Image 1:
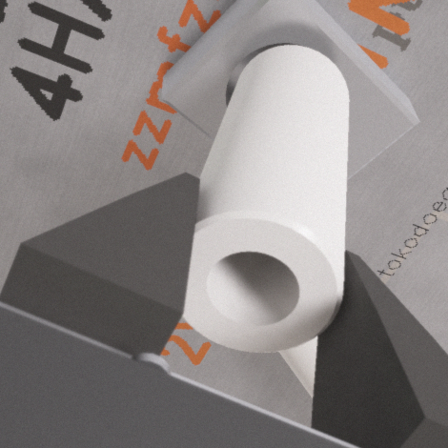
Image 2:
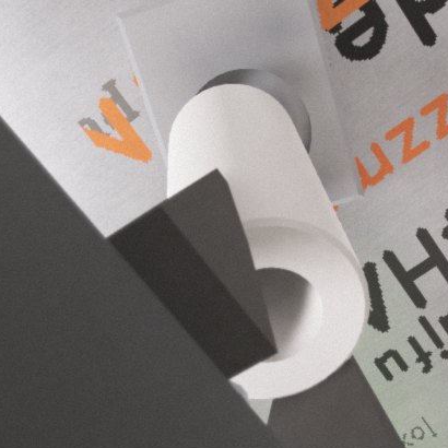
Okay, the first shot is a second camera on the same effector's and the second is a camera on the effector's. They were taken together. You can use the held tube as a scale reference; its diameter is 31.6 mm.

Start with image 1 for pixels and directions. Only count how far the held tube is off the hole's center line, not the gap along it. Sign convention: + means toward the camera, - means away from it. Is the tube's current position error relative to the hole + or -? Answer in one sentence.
The error is +.
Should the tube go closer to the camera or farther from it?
Farther
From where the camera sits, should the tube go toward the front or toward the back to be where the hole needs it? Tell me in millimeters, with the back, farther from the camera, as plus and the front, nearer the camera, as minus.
+3.1 mm
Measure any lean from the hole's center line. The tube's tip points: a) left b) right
b
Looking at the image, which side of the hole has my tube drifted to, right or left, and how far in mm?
Right, 2.3 mm
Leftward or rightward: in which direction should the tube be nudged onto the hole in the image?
Leftward
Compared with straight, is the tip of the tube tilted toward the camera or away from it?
The tip is tilted 7.3° away from the camera.
